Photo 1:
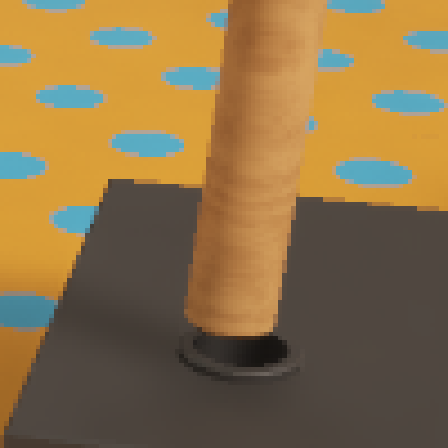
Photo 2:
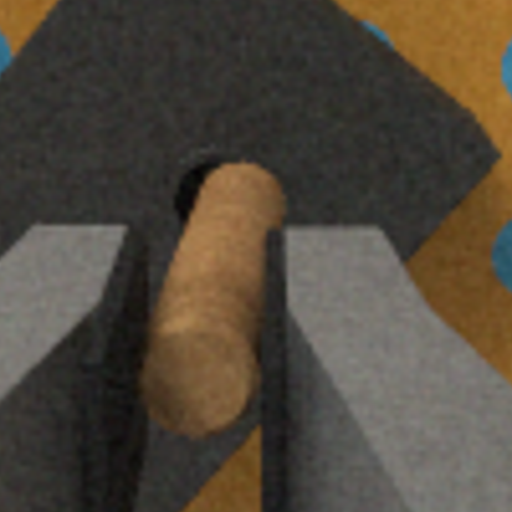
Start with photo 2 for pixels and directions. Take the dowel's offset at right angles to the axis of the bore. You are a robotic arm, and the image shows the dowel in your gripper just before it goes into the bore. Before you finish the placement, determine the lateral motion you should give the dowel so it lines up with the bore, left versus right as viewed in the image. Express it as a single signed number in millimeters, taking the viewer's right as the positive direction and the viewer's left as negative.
-2.9 mm
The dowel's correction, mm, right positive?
-2.9 mm
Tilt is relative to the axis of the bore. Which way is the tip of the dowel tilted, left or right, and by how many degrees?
Right, 2 degrees
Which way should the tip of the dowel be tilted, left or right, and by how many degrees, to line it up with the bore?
Left, 2 degrees
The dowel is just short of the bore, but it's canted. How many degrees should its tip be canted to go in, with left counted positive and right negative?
+2°
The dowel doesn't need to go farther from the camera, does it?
Yes, it does.
